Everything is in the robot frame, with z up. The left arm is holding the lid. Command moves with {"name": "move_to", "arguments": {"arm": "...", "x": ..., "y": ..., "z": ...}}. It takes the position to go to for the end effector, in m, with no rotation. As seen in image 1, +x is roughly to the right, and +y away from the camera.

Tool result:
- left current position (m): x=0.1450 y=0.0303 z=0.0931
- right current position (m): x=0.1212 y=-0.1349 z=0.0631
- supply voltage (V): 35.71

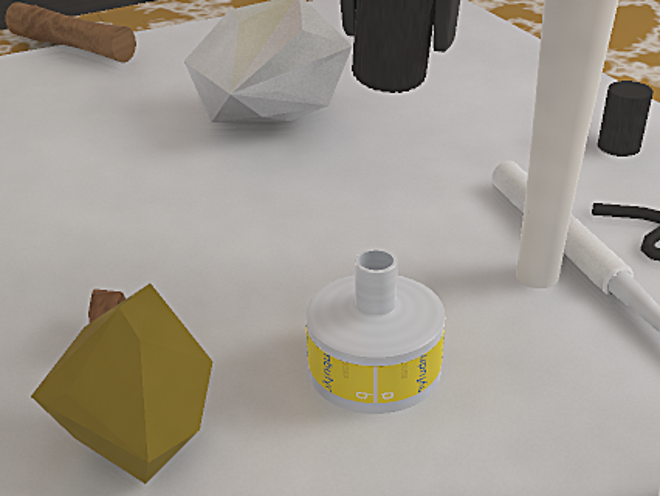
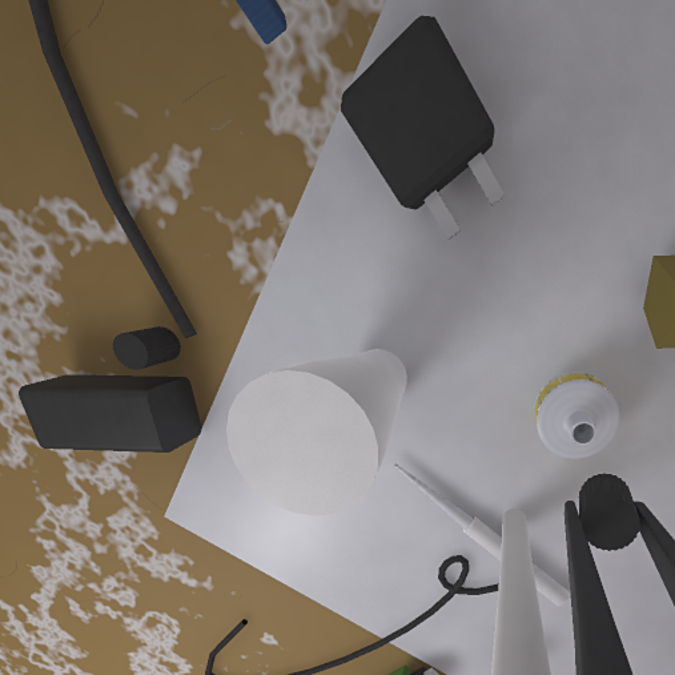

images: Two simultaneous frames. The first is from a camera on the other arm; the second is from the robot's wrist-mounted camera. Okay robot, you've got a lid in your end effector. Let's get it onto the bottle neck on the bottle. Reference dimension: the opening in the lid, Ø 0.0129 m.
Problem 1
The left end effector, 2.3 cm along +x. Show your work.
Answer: Now at x=0.1450 y=0.0303 z=0.0931
Move by x=0.0230 y=0.0000 z=0.0000
x: 0.1450 + 0.0230 = 0.1680
y: 0.0303 + 0.0000 = 0.0303
z: 0.0931 + 0.0000 = 0.0931
=> {"name": "move_to", "arguments": {"arm": "left", "x": 0.1680, "y": 0.0303, "z": 0.0931}}
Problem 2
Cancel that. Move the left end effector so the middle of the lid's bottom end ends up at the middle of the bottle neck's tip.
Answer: {"name": "move_to", "arguments": {"arm": "left", "x": 0.1419, "y": 0.0250, "z": 0.0449}}
